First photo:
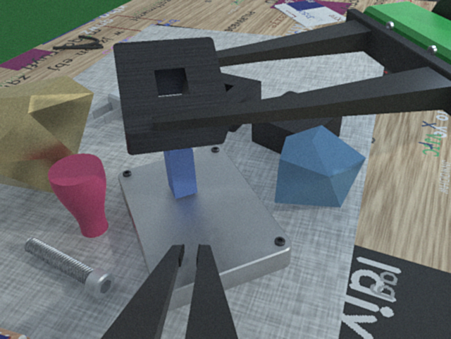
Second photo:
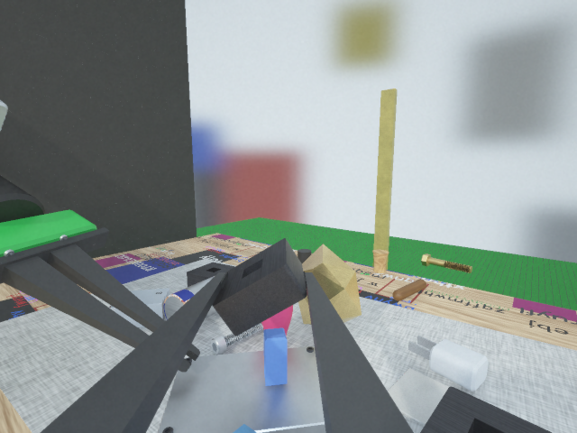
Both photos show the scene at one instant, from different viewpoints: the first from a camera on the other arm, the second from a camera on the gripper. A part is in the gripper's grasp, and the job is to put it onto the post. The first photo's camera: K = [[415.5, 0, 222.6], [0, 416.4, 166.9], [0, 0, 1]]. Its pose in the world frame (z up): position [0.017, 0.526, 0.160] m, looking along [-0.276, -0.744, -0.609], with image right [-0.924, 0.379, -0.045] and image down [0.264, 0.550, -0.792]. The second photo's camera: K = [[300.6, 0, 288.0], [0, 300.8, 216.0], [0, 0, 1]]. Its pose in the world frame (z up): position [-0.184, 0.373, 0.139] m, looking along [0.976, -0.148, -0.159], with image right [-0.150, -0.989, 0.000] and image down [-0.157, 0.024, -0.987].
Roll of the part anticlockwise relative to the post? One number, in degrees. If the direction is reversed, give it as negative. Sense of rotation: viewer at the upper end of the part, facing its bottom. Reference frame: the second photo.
-9
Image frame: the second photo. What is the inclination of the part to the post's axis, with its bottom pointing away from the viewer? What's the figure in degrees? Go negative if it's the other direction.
3
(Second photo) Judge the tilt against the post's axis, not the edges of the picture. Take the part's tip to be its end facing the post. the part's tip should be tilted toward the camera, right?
yes
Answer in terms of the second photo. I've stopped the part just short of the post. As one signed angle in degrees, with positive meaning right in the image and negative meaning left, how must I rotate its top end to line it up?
31°
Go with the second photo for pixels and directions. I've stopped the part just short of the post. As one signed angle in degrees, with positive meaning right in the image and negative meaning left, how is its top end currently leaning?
-31°
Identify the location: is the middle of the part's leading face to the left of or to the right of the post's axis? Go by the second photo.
Left
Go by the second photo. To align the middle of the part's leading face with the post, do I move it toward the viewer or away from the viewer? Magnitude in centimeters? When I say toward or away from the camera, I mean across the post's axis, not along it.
0.10 cm toward
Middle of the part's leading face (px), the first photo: (170,107)
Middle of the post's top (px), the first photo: (176,144)
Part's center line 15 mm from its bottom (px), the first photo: (171,89)
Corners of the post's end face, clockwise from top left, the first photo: (164,141), (183,137), (189,147), (170,152)
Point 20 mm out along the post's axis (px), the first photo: (172,109)
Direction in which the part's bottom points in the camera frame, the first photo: [-0.15, 0.39, 0.91]
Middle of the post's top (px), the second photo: (274,333)
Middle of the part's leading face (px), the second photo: (271,296)
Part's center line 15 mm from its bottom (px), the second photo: (257,276)
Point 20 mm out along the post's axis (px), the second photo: (274,300)
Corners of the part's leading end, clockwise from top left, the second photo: (244,296), (302,263), (307,297), (234,338)
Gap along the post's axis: 2.22 cm
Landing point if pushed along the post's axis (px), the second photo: (272,332)
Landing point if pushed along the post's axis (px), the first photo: (175,146)
